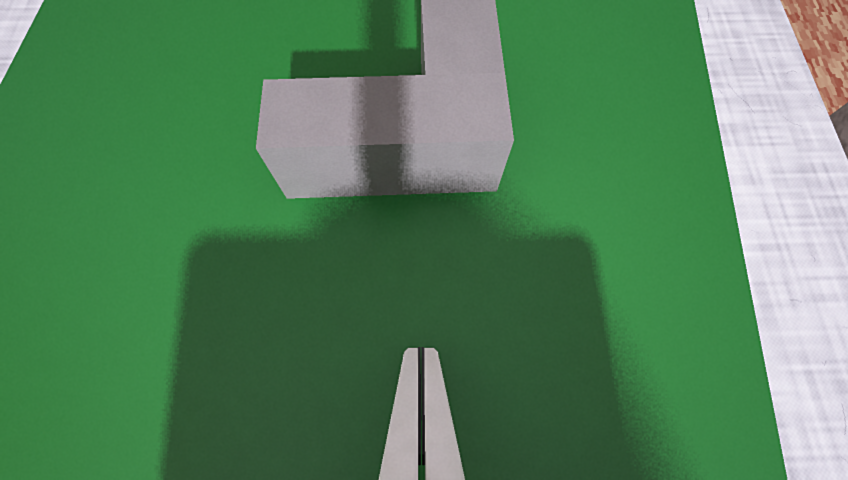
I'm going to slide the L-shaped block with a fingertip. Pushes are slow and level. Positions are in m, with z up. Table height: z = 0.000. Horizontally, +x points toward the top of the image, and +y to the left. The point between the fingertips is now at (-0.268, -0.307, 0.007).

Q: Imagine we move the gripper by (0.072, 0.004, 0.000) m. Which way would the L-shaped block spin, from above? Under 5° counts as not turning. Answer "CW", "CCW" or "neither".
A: neither

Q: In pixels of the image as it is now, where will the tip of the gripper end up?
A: (410, 150)

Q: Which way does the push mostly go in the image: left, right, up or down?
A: up

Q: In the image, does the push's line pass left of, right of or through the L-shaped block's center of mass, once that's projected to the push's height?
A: Through it

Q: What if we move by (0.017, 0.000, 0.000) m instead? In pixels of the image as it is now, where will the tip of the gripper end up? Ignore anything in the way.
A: (421, 299)
